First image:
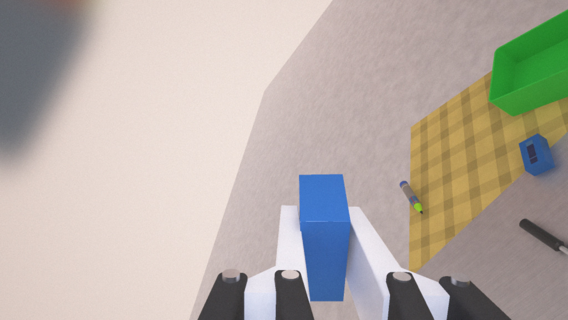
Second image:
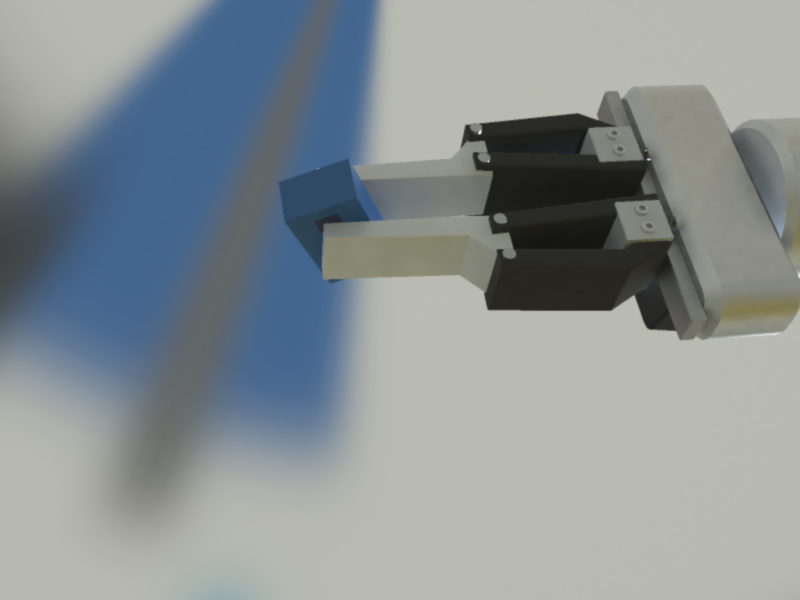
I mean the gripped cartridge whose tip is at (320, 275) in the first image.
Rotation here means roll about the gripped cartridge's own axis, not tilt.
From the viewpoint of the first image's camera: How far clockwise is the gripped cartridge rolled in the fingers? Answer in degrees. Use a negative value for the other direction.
1
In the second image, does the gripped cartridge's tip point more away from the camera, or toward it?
toward
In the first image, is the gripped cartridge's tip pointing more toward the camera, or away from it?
away
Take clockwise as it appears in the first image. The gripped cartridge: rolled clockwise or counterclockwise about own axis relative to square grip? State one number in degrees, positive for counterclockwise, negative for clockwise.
-1
